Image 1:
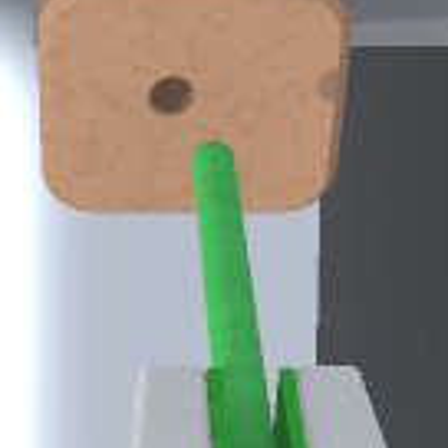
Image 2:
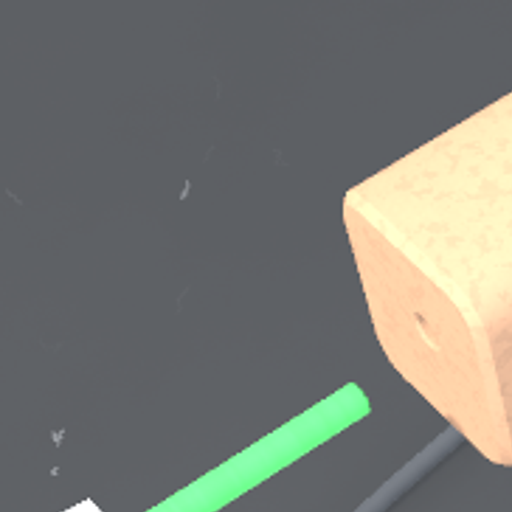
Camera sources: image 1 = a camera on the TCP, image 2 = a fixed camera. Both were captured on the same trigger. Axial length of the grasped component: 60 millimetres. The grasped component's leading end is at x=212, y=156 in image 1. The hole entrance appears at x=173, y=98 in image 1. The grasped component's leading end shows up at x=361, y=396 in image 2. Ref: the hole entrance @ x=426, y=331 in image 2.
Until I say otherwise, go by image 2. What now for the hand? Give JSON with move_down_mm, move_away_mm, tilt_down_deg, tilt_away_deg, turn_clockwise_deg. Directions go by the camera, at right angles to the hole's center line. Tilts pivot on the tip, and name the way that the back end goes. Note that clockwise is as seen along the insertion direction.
{"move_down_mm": -2.4, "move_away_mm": -2.4, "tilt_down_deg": 0, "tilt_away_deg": 0, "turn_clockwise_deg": 0}
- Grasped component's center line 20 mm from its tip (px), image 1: x=228, y=293
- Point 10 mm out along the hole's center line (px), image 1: x=178, y=154
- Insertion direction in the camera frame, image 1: [0.00, -0.52, 0.86]
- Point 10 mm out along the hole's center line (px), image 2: x=360, y=373
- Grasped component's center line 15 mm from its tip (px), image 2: x=260, y=461
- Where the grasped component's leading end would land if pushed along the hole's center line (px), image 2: x=432, y=351
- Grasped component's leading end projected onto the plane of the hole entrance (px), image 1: x=205, y=95
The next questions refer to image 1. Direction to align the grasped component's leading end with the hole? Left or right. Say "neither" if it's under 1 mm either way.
Left
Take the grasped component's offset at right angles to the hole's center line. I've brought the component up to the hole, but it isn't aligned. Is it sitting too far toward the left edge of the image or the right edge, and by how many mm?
The right edge, 3 mm
